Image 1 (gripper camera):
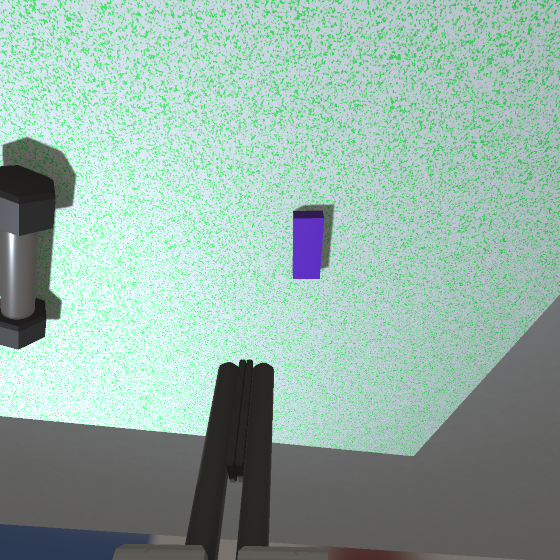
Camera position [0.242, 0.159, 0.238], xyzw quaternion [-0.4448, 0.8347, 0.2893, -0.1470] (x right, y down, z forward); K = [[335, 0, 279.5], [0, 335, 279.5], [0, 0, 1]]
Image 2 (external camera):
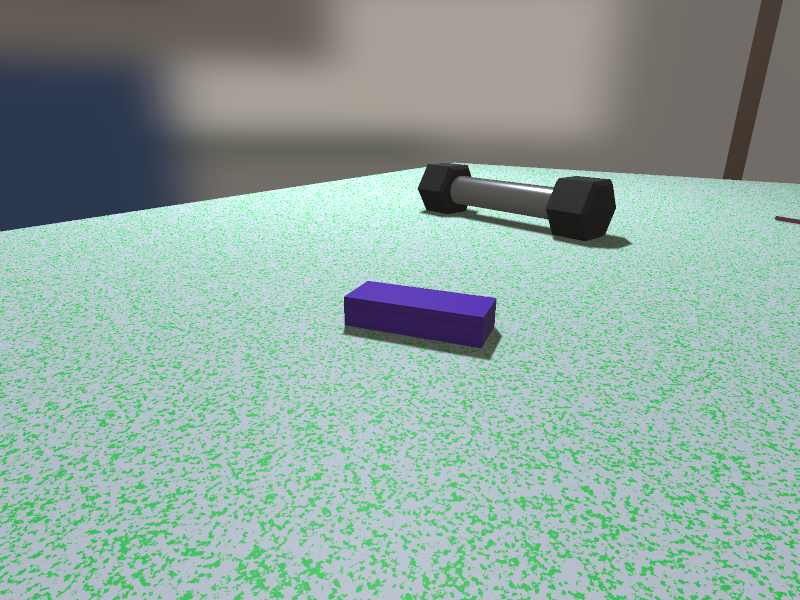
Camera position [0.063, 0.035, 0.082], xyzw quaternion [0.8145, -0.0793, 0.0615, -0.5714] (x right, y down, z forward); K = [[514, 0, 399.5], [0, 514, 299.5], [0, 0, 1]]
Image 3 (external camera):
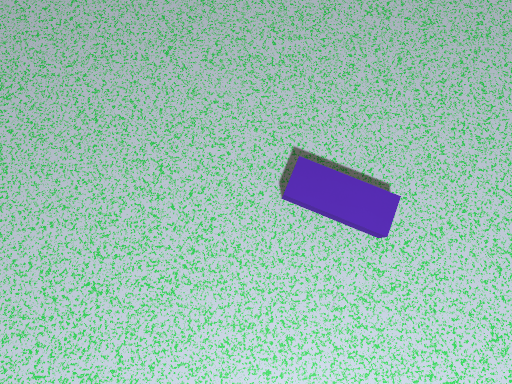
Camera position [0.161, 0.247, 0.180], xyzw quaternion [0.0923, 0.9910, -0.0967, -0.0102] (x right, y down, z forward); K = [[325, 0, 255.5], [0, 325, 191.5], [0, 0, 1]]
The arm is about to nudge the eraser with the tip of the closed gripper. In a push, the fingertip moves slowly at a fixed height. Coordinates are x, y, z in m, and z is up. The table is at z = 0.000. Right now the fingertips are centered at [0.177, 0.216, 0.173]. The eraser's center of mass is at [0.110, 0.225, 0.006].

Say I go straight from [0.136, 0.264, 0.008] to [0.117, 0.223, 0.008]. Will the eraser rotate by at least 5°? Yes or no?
Yes
